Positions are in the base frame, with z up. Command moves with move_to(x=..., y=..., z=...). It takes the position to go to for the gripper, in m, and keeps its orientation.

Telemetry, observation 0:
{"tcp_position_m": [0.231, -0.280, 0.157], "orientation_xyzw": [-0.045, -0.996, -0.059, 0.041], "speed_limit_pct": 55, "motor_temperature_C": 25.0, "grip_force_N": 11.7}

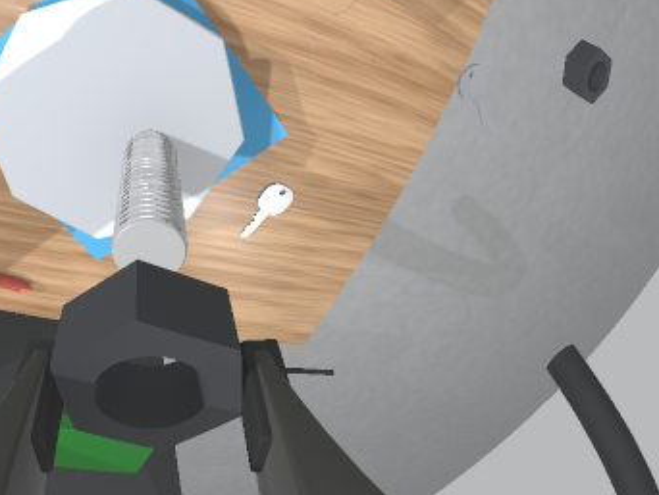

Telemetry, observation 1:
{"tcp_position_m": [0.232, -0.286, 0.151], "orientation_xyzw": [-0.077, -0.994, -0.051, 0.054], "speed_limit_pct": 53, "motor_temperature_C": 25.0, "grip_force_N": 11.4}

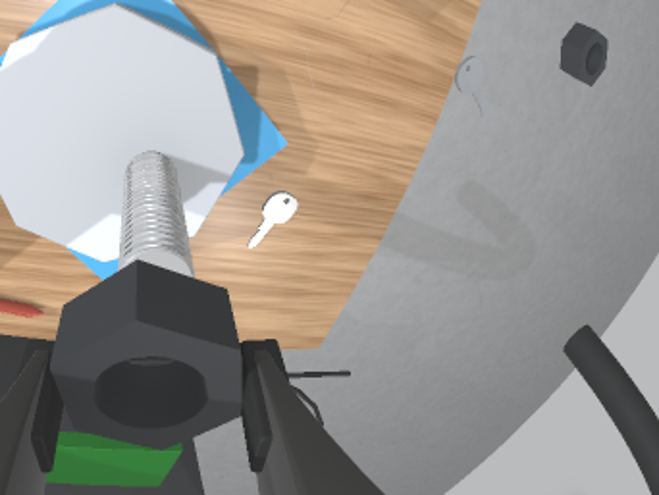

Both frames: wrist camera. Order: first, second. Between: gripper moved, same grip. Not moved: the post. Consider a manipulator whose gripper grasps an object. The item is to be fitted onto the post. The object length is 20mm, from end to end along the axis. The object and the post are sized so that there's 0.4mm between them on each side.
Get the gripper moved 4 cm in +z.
move_to(x=0.232, y=-0.286, z=0.191)
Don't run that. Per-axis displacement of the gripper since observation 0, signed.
[0.001, -0.006, -0.006]
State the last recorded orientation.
[-0.077, -0.994, -0.051, 0.054]
